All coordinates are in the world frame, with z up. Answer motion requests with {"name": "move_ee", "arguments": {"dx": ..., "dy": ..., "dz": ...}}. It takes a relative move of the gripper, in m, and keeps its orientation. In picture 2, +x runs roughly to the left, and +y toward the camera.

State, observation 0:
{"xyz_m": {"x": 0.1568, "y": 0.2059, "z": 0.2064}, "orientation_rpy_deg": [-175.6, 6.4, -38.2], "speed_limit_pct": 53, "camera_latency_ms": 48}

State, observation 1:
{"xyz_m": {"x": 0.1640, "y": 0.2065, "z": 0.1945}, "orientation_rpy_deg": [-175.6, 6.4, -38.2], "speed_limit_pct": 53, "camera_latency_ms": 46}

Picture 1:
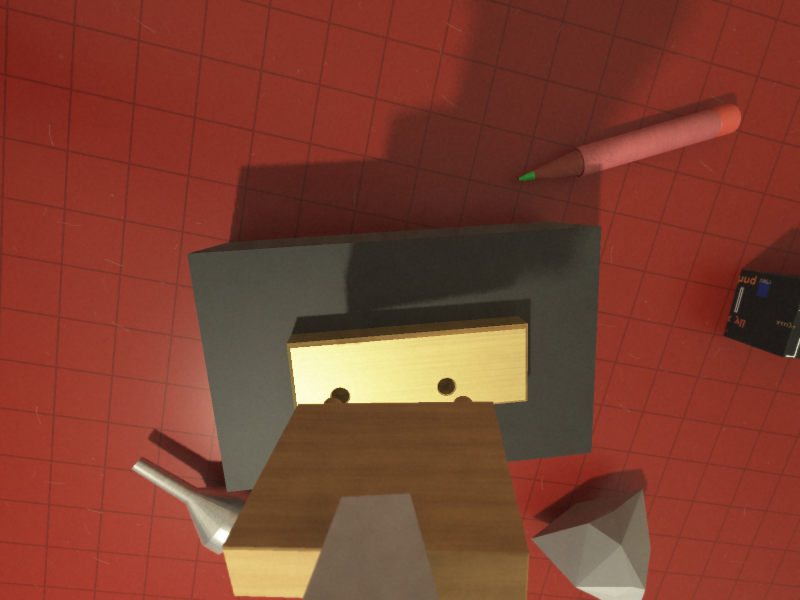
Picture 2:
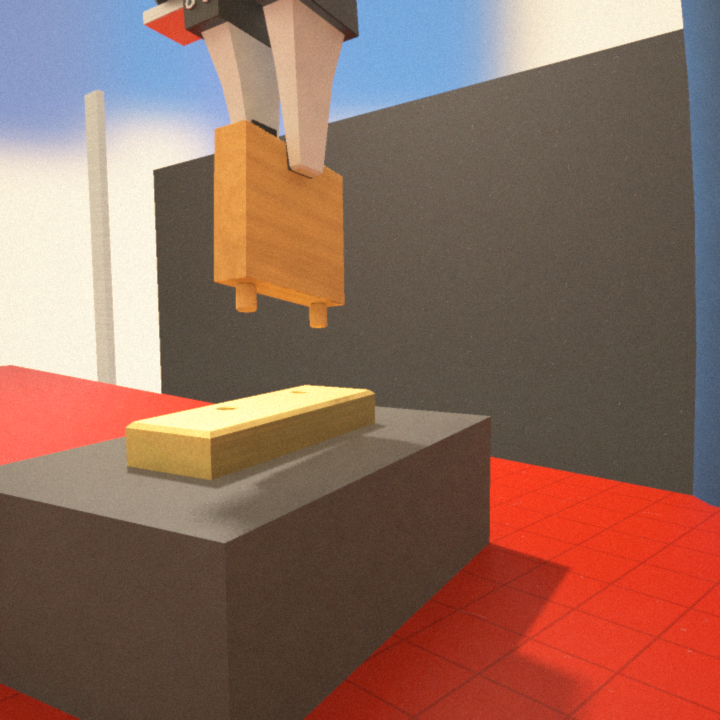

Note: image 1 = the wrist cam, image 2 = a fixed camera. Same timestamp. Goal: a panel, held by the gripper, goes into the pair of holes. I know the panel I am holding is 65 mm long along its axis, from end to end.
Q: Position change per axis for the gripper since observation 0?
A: {"x": 0.0072, "y": 0.0006, "z": -0.0119}

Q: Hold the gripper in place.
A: {"name": "move_ee", "arguments": {"dx": 0.0000, "dy": 0.0000, "dz": 0.0000}}
